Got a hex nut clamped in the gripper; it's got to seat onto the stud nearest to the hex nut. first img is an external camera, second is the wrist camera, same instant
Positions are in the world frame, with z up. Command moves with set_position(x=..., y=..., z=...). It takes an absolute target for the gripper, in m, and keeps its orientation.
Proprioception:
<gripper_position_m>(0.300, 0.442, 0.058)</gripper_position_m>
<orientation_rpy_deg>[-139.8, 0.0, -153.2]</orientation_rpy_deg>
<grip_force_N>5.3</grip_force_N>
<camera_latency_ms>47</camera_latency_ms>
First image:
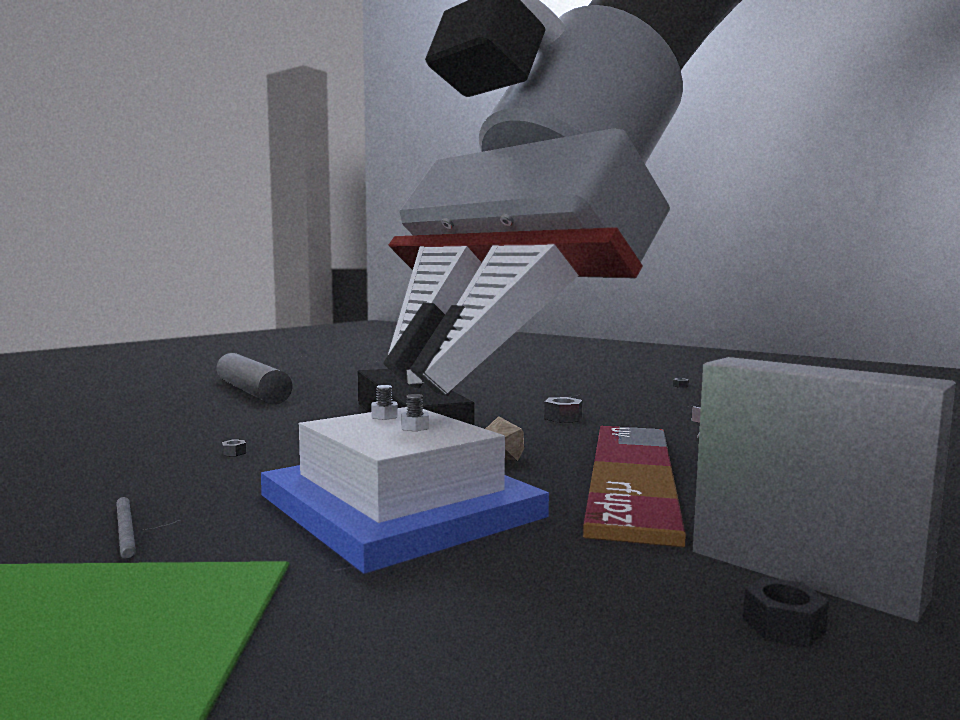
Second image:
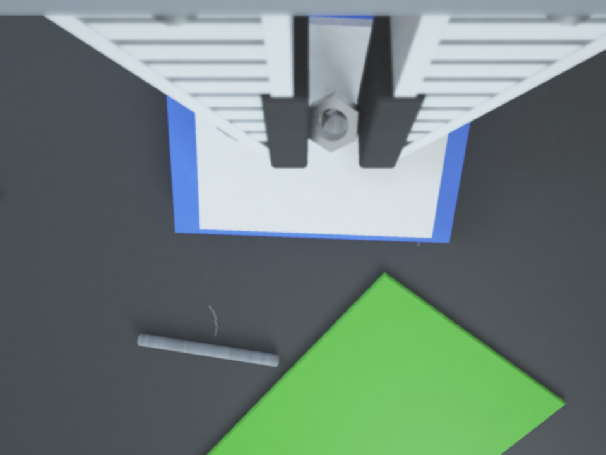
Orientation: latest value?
[-139.8, 0.0, -153.2]
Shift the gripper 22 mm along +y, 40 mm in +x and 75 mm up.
set_position(x=0.340, y=0.464, z=0.133)
